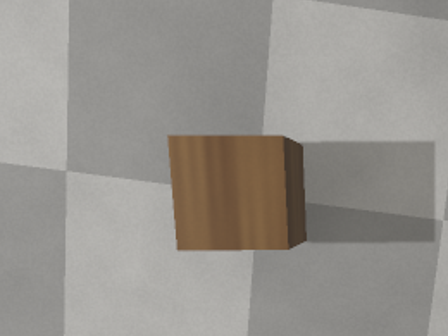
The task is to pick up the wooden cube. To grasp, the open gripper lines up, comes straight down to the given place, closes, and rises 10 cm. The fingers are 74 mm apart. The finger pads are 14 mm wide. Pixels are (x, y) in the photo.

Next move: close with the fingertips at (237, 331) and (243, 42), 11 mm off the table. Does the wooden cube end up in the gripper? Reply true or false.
true
